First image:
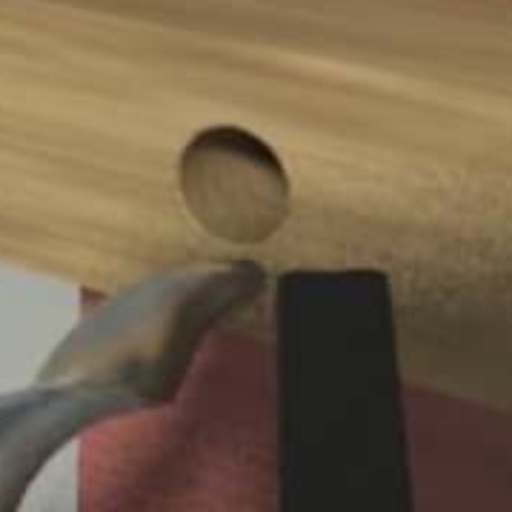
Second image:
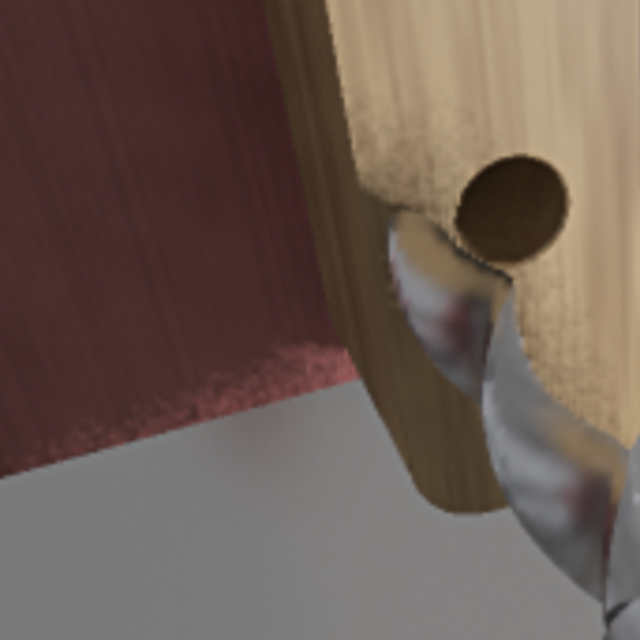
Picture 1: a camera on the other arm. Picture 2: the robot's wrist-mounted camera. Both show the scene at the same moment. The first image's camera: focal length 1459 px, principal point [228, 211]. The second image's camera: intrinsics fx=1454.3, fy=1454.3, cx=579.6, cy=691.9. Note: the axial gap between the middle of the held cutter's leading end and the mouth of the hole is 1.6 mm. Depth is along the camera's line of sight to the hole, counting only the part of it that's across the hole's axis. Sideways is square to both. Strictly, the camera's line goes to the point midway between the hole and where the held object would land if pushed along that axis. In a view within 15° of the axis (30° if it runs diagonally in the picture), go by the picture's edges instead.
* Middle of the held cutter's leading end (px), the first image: [221, 286]
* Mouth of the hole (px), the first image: [231, 187]
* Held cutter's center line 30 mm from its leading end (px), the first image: [54, 416]
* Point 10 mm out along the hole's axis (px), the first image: [181, 220]
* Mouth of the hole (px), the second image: [512, 213]
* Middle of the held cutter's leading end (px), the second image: [427, 247]
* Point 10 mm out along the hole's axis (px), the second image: [546, 260]
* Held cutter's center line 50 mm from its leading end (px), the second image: [611, 548]
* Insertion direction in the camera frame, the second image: [-0.37, -0.69, 0.62]
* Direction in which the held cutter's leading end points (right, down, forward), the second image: [-0.37, -0.69, 0.62]
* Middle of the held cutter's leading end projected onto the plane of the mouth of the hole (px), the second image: [422, 240]
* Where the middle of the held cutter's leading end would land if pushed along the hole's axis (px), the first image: [229, 280]
